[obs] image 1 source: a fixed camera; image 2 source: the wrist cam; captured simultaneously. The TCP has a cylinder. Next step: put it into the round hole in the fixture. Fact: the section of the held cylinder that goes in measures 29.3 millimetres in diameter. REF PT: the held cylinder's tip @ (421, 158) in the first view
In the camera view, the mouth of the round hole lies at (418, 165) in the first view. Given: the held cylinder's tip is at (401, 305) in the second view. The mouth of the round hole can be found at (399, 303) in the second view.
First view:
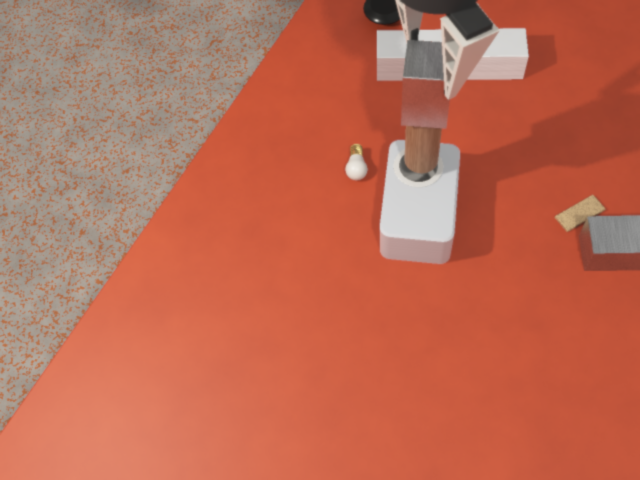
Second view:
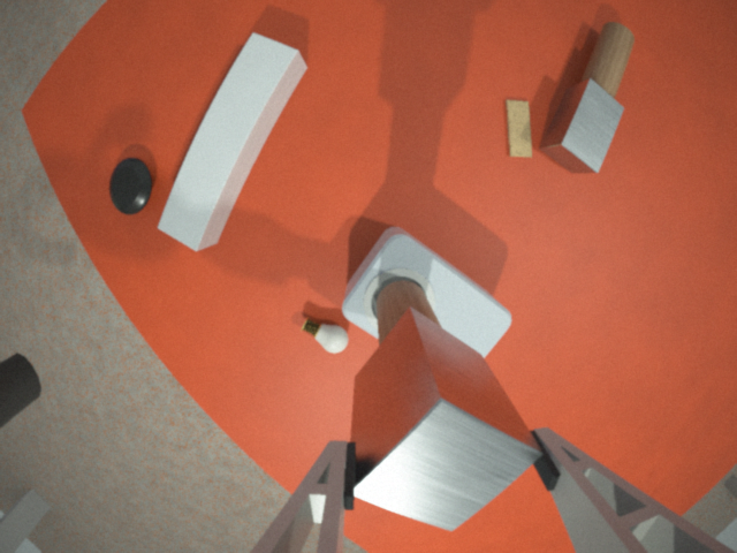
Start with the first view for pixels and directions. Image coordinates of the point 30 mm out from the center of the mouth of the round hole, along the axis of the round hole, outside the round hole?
(419, 146)
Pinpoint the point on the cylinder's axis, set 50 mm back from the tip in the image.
(424, 125)
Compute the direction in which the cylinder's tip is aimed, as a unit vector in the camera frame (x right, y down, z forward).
[0.07, 0.46, 0.88]
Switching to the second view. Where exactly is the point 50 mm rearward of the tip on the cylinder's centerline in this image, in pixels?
(411, 341)
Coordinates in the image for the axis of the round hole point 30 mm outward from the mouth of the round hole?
(404, 321)
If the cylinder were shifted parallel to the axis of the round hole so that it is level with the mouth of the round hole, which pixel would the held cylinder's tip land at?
(400, 300)
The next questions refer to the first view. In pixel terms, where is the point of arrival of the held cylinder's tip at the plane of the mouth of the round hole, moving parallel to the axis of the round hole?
(420, 164)
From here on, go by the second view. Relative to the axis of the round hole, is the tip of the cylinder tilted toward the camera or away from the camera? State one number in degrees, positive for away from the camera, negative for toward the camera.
0
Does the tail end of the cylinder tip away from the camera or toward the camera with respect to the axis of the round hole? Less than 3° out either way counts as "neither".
neither
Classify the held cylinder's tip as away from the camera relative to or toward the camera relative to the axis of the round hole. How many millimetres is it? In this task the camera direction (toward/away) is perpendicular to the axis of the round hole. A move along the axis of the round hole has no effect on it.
toward, 2.0 mm
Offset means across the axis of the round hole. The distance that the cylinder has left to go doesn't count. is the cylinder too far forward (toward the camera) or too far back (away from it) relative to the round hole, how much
too far forward, 2.0 mm
